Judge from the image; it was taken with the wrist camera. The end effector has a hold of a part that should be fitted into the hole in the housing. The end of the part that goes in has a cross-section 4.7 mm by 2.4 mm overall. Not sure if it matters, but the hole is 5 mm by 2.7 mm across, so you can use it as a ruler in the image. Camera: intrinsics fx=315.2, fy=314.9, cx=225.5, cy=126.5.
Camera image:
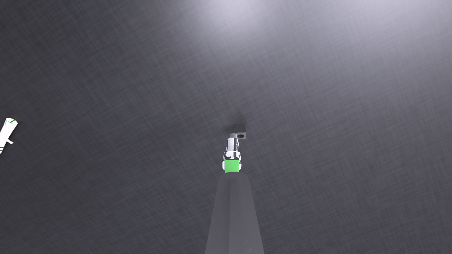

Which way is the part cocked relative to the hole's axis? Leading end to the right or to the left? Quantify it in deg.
Right, 1°

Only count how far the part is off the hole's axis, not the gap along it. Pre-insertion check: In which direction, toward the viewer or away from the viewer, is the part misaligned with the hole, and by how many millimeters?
Toward the viewer, 9.9 mm

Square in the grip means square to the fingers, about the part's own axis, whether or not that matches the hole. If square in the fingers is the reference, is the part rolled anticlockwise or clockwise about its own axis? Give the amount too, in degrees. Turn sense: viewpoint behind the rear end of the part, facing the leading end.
Can't tell exactly from this view: somewhere between 17° clockwise and 22° anticlockwise. A closer look or another angle would help.

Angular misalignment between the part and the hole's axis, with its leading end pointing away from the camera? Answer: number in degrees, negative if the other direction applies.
0

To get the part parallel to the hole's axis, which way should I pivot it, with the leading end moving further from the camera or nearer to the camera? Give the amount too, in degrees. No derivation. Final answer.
0°

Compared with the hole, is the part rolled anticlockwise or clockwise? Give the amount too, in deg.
Unclear from this view: somewhere between 24° clockwise and 15° anticlockwise. A closer look or another angle would help.
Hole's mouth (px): (240, 136)
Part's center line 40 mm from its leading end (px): (231, 163)
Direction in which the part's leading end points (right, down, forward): [0.04, -0.37, 0.93]
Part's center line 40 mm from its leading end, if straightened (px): (233, 164)
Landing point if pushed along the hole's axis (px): (233, 123)
